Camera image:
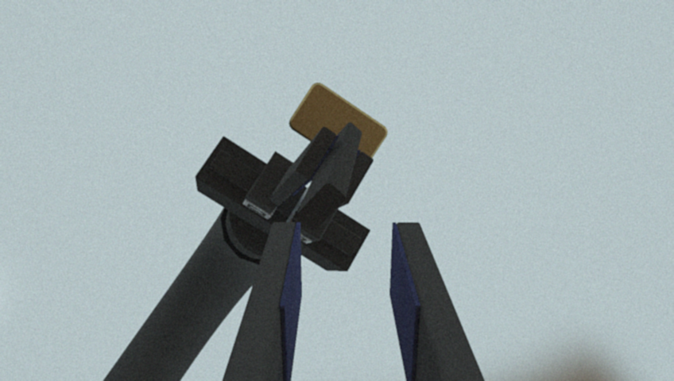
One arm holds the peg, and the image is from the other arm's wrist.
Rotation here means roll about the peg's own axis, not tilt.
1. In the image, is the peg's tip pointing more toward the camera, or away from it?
toward

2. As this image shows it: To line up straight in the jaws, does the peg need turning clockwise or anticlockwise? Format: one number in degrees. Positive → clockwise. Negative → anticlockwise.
-7
